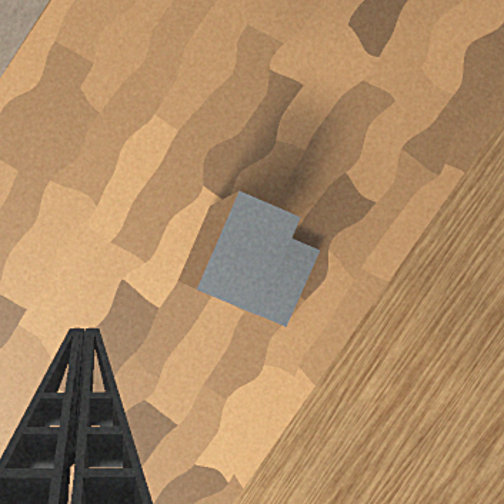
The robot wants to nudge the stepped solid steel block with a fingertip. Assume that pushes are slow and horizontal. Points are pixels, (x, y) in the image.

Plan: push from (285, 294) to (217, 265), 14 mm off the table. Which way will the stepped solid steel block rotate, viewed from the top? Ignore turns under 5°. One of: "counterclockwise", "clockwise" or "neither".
clockwise
